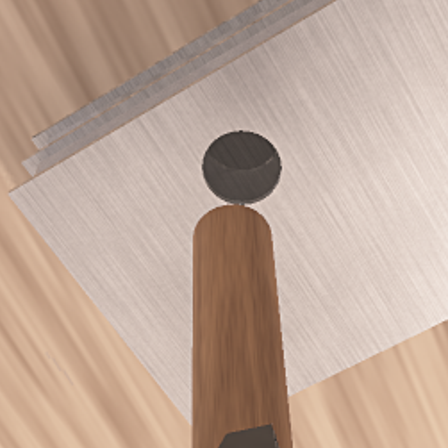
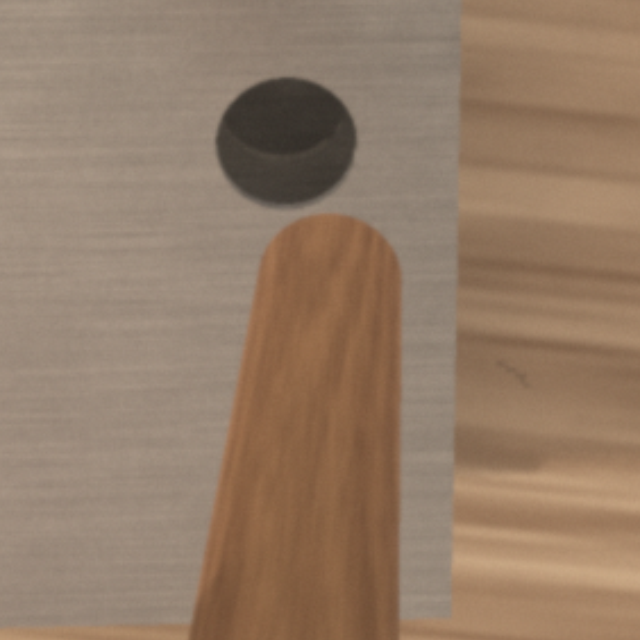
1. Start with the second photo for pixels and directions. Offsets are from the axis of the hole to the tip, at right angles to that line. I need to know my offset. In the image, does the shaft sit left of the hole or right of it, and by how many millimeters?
Right of it, 3.3 mm
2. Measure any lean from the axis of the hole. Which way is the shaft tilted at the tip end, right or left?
Right
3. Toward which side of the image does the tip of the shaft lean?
Right
